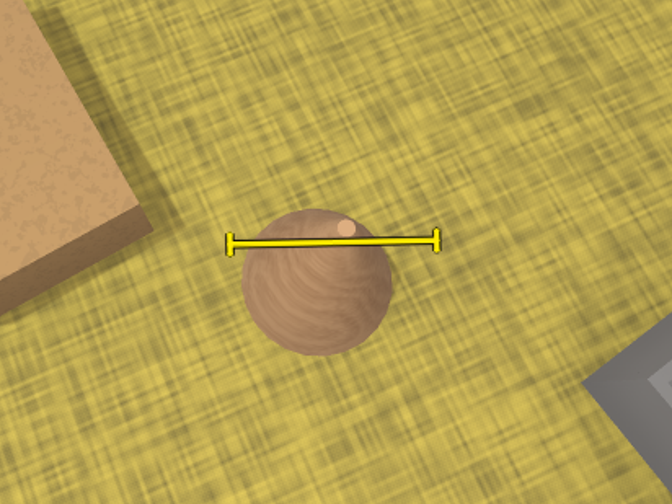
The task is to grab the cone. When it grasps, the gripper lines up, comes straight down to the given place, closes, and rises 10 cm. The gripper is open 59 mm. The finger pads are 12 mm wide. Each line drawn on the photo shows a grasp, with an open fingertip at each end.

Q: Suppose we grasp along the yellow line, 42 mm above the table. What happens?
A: It's held firmly, and lifts cleanly.
